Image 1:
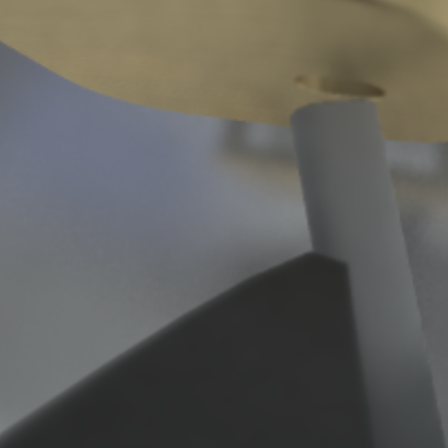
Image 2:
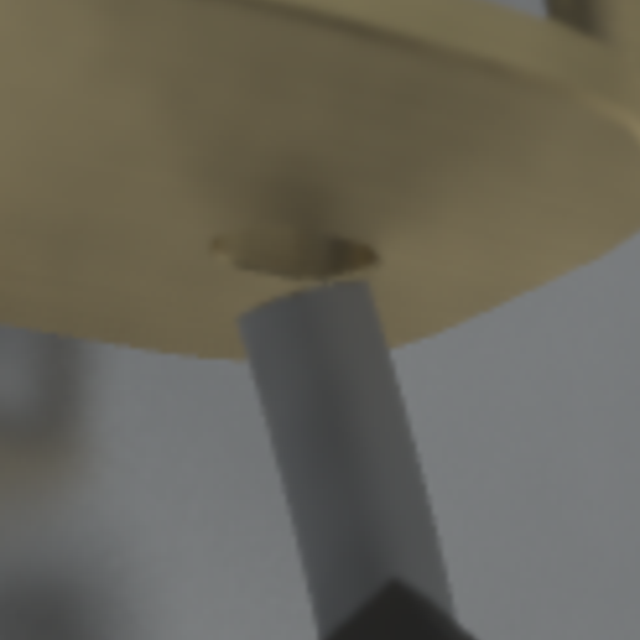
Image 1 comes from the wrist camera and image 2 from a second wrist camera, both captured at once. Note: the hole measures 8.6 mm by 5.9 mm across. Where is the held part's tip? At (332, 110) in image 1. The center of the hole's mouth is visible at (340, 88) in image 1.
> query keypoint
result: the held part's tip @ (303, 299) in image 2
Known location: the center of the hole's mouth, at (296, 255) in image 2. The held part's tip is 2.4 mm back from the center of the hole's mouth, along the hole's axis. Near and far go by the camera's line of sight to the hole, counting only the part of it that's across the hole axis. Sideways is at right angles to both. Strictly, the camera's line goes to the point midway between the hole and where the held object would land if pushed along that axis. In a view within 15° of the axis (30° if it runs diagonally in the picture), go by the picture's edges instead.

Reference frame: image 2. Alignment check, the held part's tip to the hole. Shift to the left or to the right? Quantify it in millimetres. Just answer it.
0.3 mm left
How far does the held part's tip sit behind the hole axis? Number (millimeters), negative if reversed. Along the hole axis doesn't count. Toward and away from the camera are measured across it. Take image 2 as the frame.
-0.8
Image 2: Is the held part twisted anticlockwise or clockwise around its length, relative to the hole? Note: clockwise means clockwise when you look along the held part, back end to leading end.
clockwise
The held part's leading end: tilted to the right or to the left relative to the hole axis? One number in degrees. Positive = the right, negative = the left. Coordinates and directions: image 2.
-18.4
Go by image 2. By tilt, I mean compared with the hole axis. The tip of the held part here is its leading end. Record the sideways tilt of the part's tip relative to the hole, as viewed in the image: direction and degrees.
Left, 18.4°
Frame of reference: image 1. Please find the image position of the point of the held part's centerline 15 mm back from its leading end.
(363, 271)
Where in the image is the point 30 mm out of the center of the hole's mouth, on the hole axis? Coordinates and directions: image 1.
(282, 407)
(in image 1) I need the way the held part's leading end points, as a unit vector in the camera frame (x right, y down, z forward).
[-0.20, -0.96, 0.20]
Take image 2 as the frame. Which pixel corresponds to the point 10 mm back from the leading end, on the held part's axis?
(361, 508)
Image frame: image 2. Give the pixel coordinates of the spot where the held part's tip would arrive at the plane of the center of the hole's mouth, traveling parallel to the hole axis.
(302, 249)
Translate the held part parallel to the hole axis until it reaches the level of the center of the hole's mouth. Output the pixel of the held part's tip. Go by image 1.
(337, 85)
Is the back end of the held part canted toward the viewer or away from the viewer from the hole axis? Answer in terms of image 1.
toward
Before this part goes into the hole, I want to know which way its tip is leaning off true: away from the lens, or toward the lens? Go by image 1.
Away from the lens
